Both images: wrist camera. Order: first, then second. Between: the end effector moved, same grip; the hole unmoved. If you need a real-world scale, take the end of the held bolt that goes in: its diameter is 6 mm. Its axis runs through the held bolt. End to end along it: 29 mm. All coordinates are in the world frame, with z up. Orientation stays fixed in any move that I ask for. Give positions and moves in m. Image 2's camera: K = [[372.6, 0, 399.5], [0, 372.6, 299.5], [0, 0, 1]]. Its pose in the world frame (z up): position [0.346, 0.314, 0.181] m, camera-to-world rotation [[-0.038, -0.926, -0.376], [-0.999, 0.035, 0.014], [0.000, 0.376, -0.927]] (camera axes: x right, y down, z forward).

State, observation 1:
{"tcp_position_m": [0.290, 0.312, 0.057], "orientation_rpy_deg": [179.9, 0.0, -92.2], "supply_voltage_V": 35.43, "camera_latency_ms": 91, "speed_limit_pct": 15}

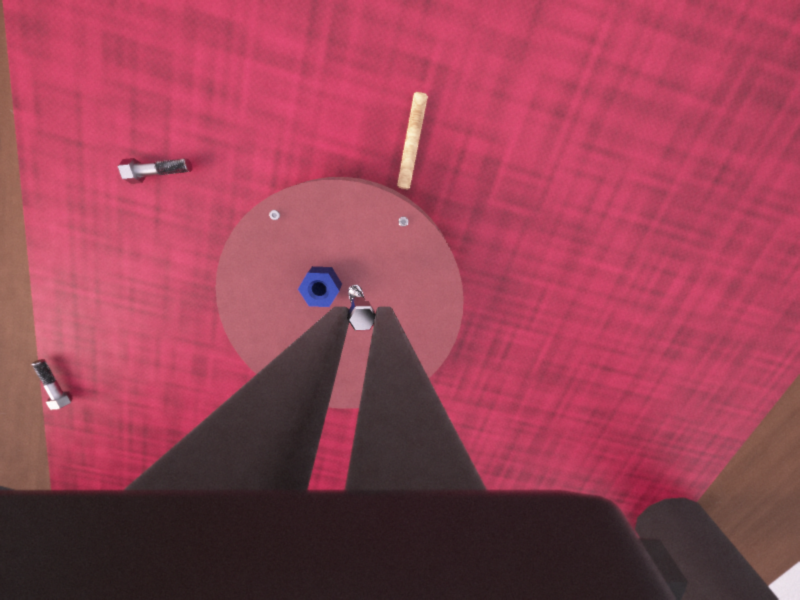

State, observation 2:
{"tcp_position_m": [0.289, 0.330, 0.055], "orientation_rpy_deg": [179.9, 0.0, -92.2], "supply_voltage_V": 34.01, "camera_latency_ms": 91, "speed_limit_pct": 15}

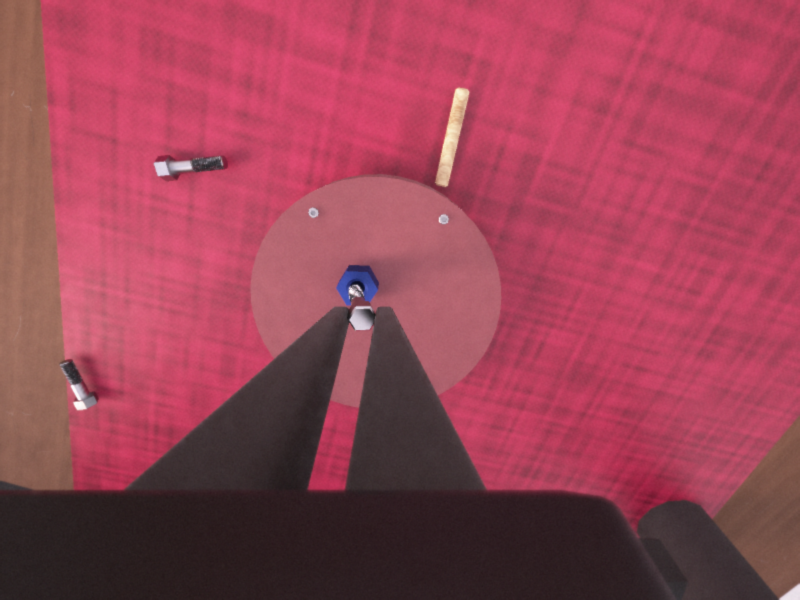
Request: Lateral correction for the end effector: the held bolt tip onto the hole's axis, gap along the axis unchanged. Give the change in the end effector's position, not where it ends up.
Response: [-0.001, 0.000, 0.000]
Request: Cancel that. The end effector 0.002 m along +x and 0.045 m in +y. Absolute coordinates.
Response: [0.291, 0.375, 0.055]
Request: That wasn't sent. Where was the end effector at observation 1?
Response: [0.290, 0.312, 0.057]
